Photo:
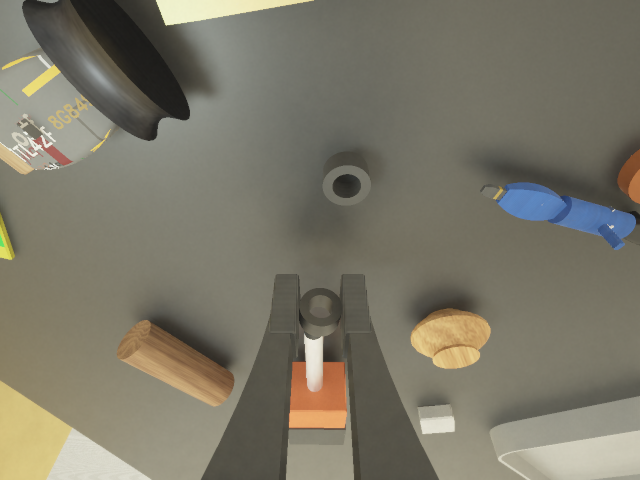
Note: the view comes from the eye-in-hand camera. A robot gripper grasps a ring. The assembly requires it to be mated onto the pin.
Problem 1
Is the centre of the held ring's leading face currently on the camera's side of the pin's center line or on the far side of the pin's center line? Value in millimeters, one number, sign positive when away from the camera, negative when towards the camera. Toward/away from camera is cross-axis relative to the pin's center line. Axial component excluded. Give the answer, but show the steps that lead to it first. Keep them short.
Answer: Leading end at (319, 317), pin at (313, 331)
Gap along the axis ≈ 18.4 mm
Pushed straight on, it lands at (319, 342)
Its miss has a component of 11.3 px towards the camera
Scale that way ≈ 2.1 px/mm
Offset = 11.3 / 2.1 = 5.4 mm
Answer: -5.4

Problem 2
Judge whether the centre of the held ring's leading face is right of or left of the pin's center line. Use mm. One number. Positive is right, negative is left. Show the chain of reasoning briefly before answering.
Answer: Leading end at (319, 317), pin at (313, 331)
Gap along the axis ≈ 18.4 mm
Pushed straight on, it lands at (319, 342)
Its miss has a component of 5.2 px right
Scale that way ≈ 2.33 px/mm
Offset = 5.2 / 2.33 = 2.2 mm
Answer: 2.2

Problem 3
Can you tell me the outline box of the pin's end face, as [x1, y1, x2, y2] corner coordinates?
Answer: [304, 322, 323, 339]

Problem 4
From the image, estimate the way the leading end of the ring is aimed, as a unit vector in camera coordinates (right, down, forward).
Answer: [-0.08, 0.64, 0.76]

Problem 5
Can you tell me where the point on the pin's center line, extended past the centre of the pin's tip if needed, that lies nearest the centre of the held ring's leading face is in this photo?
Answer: (313, 306)
